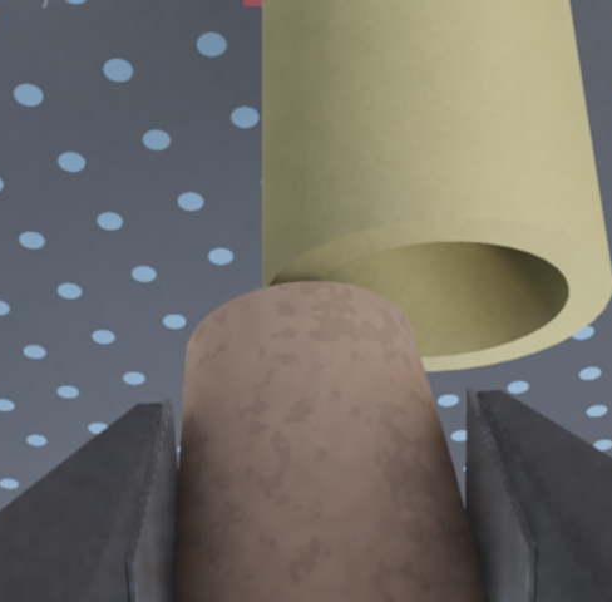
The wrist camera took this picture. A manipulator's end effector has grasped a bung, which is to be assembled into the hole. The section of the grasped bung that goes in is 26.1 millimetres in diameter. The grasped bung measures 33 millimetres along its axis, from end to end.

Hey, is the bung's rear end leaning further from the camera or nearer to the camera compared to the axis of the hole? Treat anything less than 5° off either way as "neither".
nearer
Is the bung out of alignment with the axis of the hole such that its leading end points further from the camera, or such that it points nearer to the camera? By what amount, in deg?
further, 11°
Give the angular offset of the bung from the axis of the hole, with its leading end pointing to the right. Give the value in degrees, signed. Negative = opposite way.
-5
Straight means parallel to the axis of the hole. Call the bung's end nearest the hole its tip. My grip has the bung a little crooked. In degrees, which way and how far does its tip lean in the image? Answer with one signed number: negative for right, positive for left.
5°
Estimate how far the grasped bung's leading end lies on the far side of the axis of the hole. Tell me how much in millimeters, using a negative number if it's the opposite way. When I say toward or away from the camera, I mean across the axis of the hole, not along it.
2
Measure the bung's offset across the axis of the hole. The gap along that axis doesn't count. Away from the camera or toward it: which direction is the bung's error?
Away from the camera.
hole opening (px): [434, 305]
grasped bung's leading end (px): [300, 352]
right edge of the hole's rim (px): [568, 299]
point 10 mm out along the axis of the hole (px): [442, 398]
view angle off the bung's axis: 56°
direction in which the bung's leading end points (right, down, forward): [-0.08, -0.79, 0.60]
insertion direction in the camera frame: [-0.01, -0.90, 0.44]
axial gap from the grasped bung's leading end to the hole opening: 4 mm
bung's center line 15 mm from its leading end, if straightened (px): [302, 495]
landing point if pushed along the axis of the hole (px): [299, 319]
